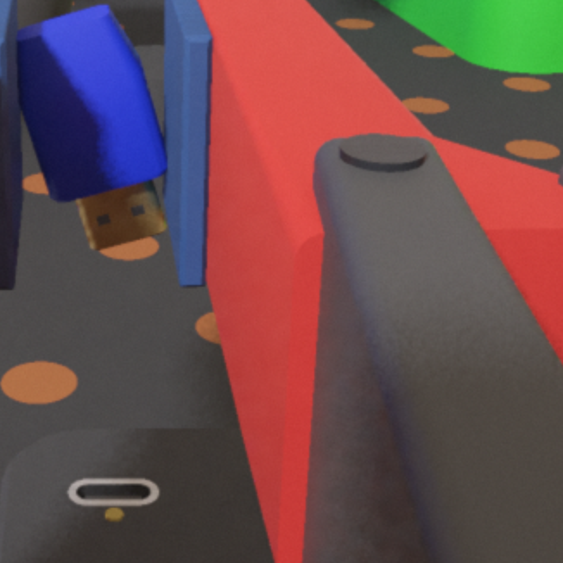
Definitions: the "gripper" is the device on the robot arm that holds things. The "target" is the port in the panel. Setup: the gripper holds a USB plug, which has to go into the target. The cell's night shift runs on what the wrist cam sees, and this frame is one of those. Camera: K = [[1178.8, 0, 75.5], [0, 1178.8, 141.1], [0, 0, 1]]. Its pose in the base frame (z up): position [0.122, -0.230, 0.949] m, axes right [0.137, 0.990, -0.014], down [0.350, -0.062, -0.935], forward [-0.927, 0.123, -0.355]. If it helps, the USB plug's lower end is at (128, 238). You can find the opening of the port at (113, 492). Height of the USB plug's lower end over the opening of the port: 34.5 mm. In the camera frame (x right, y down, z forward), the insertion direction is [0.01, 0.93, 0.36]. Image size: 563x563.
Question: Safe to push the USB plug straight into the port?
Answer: No. Swing the USB plug's rear end 16 degrees right, pivoting on its leading end. Move the USB plug 2 mm left and 3 mm to the far side. Then push it straight in.
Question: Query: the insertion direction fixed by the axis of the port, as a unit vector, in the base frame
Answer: [0.00, 0.00, -1.00]
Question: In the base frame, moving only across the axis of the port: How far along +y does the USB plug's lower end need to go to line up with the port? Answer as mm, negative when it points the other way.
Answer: -1
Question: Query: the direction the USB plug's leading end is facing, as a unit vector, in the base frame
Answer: [0.05, 0.27, -0.96]
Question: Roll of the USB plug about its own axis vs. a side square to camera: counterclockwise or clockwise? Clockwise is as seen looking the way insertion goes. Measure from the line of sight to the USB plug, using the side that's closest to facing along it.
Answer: clockwise
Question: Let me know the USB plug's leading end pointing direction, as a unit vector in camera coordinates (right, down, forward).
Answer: [0.29, 0.90, 0.33]
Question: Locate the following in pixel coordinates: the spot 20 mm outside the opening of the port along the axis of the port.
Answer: (113, 343)
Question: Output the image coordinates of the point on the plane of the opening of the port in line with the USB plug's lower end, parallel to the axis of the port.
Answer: (128, 510)
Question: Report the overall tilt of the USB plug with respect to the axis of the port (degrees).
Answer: 16
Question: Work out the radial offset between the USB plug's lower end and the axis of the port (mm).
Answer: 4
